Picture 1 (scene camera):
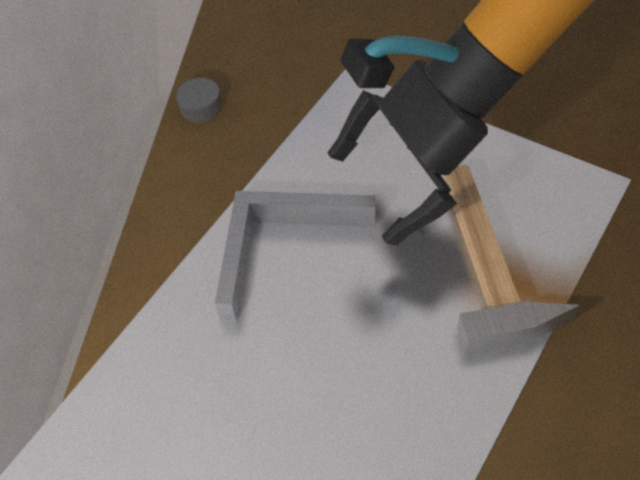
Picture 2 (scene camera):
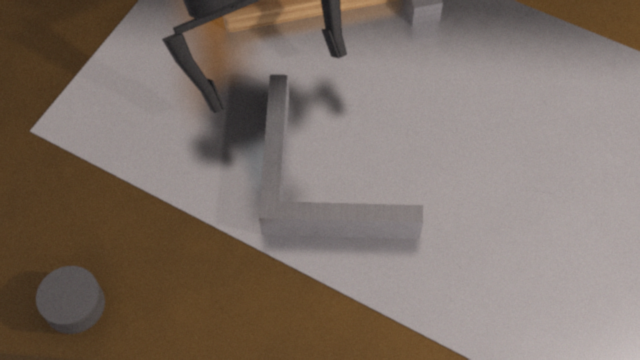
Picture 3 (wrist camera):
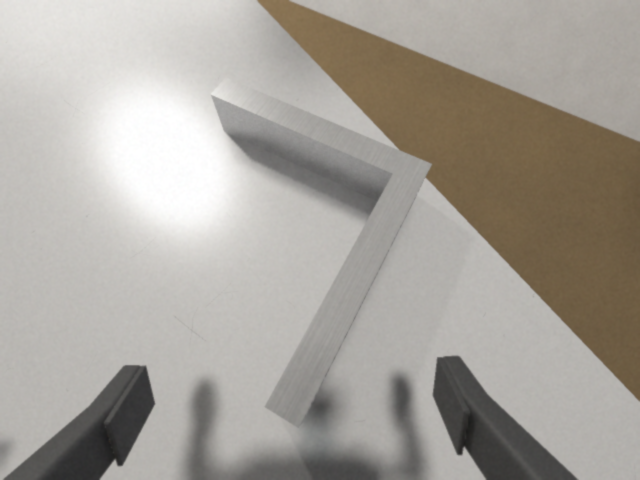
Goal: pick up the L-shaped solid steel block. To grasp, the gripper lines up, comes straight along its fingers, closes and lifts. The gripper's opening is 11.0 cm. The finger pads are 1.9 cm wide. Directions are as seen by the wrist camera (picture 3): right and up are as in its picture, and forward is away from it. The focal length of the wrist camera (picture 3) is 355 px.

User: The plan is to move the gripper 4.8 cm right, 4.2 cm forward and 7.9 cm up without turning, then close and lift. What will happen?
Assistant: It slips out of the fingers as they lift.

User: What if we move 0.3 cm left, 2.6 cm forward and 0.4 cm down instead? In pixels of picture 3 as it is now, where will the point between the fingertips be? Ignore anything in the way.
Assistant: (291, 366)

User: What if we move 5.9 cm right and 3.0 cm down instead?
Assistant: (445, 456)
